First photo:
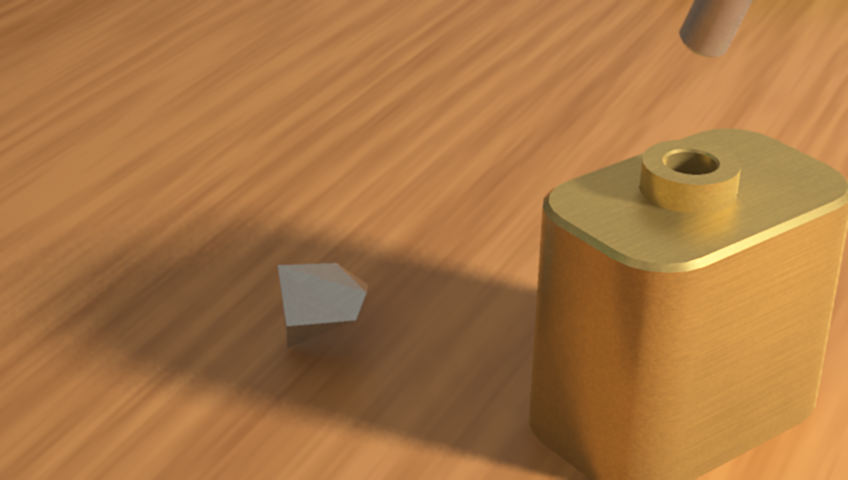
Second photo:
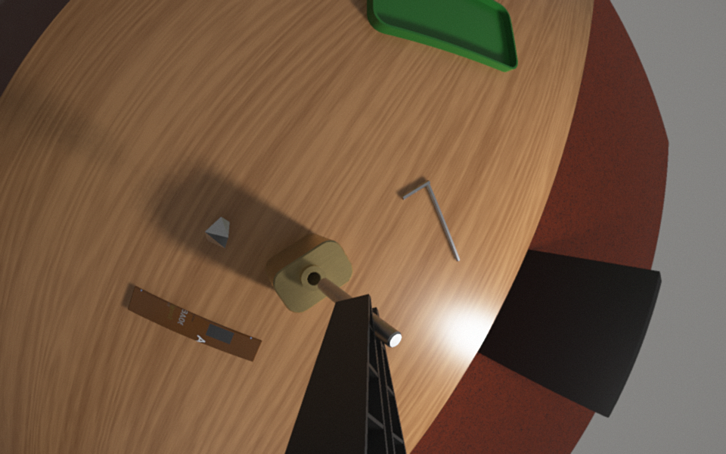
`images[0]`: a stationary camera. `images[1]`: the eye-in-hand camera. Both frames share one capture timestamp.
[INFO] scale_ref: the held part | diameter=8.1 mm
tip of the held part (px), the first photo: [700, 45]
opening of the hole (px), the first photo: [691, 161]
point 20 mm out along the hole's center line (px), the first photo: [704, 48]
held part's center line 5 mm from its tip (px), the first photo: [713, 19]
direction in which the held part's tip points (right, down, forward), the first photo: [-0.28, 0.72, 0.64]
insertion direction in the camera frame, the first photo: [-0.02, 0.86, 0.51]
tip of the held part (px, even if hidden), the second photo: [323, 283]
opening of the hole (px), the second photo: [313, 278]
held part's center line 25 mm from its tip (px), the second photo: [348, 304]
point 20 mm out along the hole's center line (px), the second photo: [323, 287]
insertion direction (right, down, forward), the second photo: [-0.40, -0.08, 0.91]
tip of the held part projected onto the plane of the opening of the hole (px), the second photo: [313, 275]
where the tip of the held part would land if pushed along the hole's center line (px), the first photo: [688, 156]
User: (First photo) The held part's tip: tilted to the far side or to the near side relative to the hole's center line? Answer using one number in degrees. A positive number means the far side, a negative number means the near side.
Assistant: 7.6
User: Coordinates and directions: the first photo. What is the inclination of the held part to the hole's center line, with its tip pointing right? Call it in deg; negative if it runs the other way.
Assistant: -17.4
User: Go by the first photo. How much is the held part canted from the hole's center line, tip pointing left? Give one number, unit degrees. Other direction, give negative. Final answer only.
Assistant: 17.4
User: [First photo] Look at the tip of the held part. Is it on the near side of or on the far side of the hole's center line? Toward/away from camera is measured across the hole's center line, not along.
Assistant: far side
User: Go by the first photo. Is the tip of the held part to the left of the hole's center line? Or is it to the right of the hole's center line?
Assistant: left
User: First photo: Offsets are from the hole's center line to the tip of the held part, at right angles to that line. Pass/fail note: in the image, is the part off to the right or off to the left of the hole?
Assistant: Off to the left
